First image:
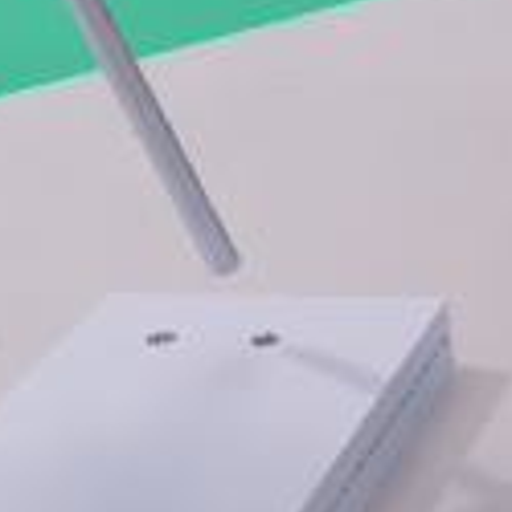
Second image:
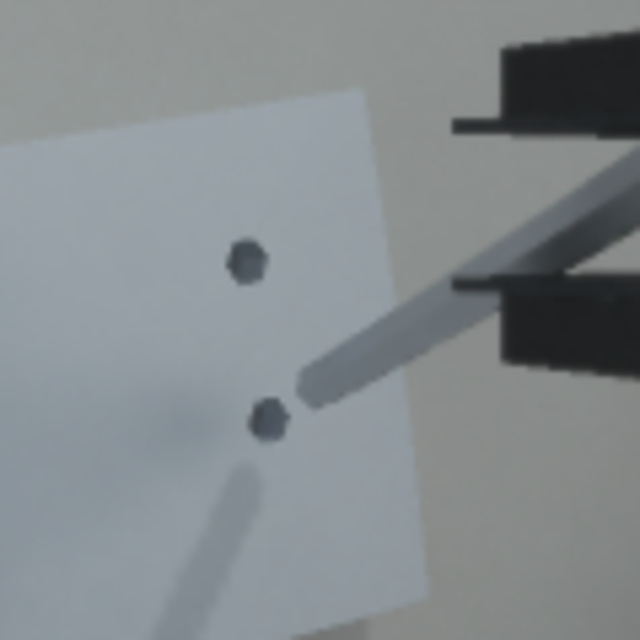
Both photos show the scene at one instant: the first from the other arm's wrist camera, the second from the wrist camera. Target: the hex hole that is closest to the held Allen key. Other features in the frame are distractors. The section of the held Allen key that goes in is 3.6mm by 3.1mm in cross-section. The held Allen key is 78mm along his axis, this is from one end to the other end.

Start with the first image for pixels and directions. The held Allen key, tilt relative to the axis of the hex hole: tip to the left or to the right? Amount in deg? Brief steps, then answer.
Tip at (227, 269)
30 mm back along its center line: (104, 37)
If it were straight, that would be at (193, 2)
The difference has a component of 92.3 px to the left
At about 9.68 px/mm, that's 92.3 / 9.68 = 9.5 mm
Its tail end leans asin(9.5 / 30) = 18° that way, so its tip points to the right
So: Right, 18°
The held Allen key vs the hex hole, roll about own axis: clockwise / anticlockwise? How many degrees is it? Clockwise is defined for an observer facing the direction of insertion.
Unclear from this view: somewhere between 16° clockwise and 14° anticlockwise. A closer look or another angle would help.
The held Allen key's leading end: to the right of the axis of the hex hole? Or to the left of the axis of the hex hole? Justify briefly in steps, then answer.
Tip at (227, 269), hex hole at (265, 340)
Gap along the axis ≈ 8.5 mm
Pushed straight in, it lands at (237, 341)
Its miss has a component of 28.3 px to the left
Scale that way ≈ 9.2 px/mm
Offset = 28.3 / 9.2 = 3.1 mm
So: Left
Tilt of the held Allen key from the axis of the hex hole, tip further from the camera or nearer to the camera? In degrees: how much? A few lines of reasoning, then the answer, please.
If it were straight, the held Allen key would be seen about 70° from end-on
It's seen about 65° from end-on
Its tail end leans 70 - 65 = 5° nearer to the camera, so its tip points further from the camera
So: Further, 5°
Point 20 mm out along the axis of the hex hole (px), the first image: (244, 167)
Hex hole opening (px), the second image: (268, 420)
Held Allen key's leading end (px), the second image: (316, 387)
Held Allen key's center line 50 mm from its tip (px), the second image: (612, 205)
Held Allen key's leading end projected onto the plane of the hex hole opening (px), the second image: (256, 382)
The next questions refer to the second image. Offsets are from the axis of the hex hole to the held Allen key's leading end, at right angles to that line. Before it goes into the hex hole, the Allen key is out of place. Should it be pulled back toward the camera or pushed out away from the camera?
Pushed out
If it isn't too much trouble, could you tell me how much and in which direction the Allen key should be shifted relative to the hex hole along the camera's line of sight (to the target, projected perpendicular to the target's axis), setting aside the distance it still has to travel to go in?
1.4 mm away from the camera
